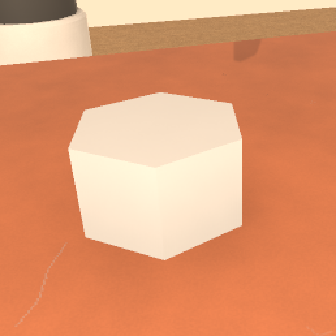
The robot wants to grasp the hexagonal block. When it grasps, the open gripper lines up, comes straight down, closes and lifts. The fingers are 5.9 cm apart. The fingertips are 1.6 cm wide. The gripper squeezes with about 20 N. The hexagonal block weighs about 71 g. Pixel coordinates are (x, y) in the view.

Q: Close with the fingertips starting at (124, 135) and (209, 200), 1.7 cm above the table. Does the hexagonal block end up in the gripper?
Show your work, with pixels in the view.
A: Way in: clear.
The fingers overlap it by 1.6 cm from their tips.
Width at the pads: 5.1 cm
Once gripped, the pads press on it head-on.
Weight: about 71 g
Center of mass: (162, 167), 0.1 cm horizontally from the middle of where it's gripped
The pads can hold that.
Answer: Yes
